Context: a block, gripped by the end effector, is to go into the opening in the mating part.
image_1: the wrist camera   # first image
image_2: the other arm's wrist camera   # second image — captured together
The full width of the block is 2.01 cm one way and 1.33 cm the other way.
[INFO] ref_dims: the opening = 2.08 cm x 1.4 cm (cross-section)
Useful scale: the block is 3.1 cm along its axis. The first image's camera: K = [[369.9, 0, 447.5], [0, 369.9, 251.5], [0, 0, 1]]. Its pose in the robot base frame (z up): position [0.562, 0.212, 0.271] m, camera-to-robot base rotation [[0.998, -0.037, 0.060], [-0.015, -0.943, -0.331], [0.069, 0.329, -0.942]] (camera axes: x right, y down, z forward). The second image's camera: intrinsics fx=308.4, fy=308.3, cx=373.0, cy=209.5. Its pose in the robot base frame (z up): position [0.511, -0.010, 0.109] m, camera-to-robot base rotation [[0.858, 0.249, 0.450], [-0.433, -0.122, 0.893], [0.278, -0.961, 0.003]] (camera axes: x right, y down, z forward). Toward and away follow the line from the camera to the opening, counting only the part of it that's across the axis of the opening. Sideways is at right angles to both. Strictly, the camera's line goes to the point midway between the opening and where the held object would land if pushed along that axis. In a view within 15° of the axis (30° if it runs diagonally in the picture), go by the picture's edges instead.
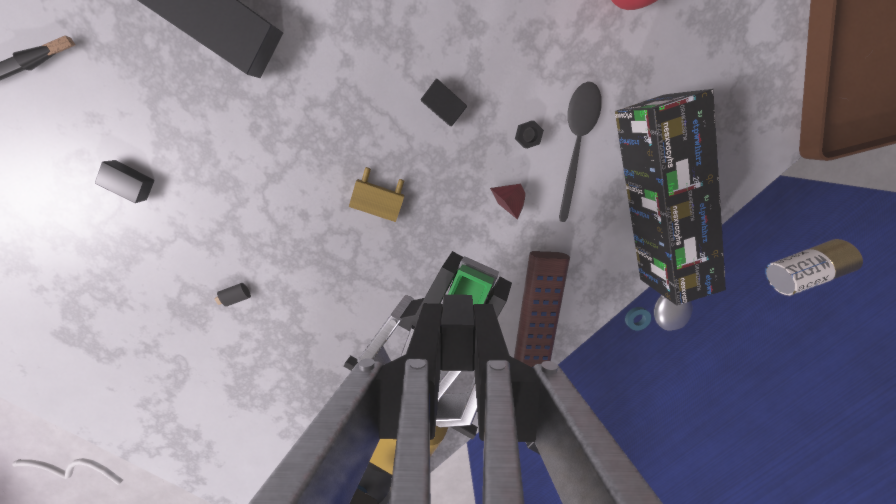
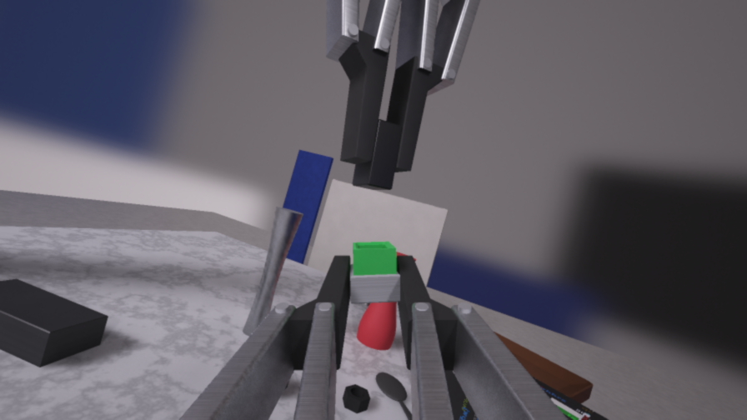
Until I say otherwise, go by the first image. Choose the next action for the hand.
Swing the block's back end 10.8° left, pivoting on its tip. Roll it 21.6° clockwise, as seen from its back end. Shift the block 2.4 mm to the far side. Then guide it straight in.
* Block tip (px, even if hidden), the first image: (457, 314)
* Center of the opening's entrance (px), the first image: (465, 298)
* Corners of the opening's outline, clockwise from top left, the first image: (461, 276), (485, 287), (470, 319), (447, 309)
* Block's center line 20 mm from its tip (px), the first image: (457, 335)
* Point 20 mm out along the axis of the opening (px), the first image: (459, 312)
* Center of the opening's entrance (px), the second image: (372, 245)
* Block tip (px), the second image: (371, 187)
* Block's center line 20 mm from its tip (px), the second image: (377, 148)
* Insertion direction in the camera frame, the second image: [0.02, 1.00, 0.02]
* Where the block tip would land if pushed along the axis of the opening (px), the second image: (372, 244)
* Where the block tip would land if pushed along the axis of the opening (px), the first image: (467, 294)
